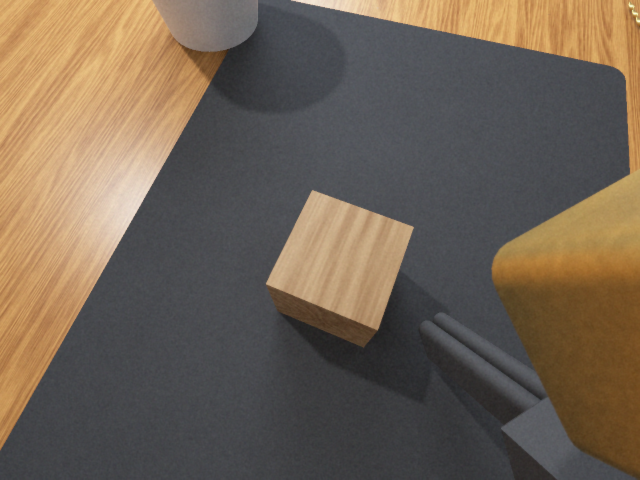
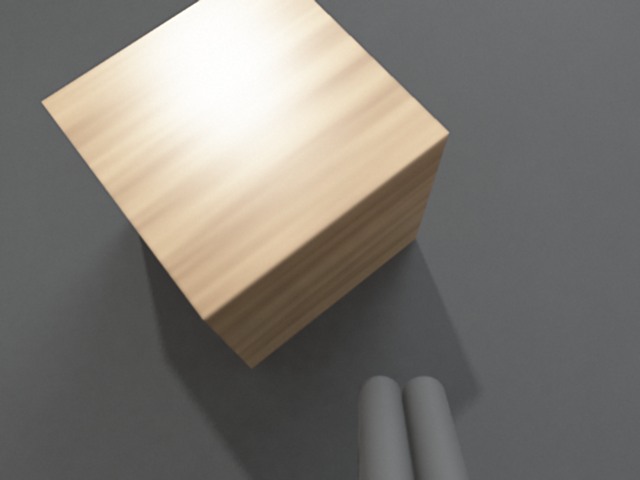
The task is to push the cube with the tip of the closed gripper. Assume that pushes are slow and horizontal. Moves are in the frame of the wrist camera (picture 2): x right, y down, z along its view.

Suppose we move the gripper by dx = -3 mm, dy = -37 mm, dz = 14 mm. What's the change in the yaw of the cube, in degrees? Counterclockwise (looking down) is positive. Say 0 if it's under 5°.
24
